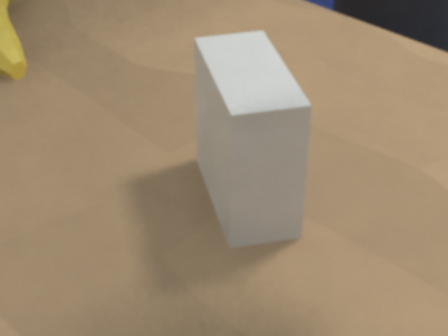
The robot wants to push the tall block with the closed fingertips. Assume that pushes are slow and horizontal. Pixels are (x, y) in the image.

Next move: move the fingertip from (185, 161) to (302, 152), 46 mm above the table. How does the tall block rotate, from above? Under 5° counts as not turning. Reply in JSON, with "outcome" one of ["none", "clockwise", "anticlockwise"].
{"outcome": "anticlockwise"}
